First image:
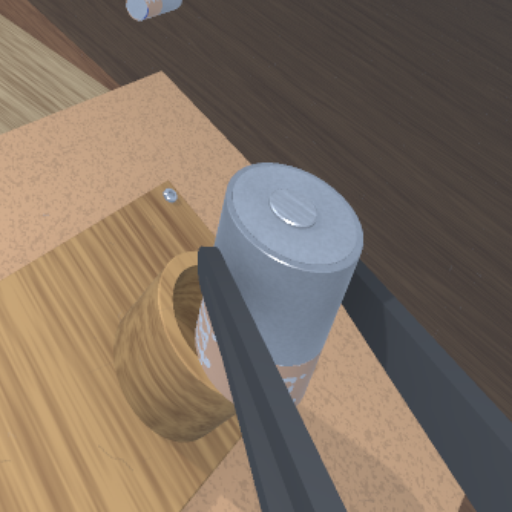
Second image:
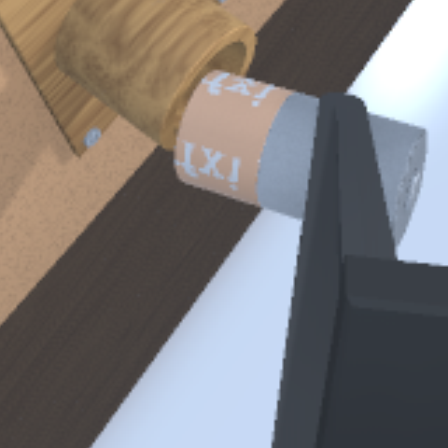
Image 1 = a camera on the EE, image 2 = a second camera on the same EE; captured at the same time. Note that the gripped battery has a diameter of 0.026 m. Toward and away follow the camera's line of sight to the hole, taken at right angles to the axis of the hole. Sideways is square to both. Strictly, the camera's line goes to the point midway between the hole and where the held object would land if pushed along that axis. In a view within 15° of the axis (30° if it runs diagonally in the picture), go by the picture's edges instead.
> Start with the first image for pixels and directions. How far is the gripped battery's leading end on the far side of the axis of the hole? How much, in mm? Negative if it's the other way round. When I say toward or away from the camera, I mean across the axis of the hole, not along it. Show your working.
The first image: tip at (249, 352), hole at (219, 317)
The second image: tip at (201, 125), hole at (210, 89)
Let g be the gap along the axis, d the offset away from the first image's camera, and s the offset downward in the first image
s ≈ 9.4 mm
In the first image it looks 0.5 mm out along the axis: 0.62 g + 0.78 d - 0.03 s = 0.5
In the second image it looks 3.1 mm out along the axis: 0.94 g + 0.32 d - 0.11 s = 3.1
Solving: g = 5.6 mm, d = -3.4 mm
Answer: -3.4
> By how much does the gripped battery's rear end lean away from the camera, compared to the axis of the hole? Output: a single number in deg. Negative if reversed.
-9
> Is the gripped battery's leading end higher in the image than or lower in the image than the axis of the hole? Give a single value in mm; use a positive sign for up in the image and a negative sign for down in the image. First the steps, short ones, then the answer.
Tip at (249, 352), hole at (219, 317)
Gap along the axis ≈ 5.5 mm
Pushed straight in, it lands at (238, 361)
Its miss has a component of 46.1 px down in the image
Scale that way ≈ 4.92 px/mm
Offset = 46.1 / 4.92 = 9.4 mm
Answer: -9.4
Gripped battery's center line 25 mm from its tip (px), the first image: (268, 288)
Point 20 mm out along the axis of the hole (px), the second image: (277, 136)
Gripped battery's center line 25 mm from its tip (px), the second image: (302, 156)
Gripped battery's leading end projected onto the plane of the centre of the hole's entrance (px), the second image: (183, 112)
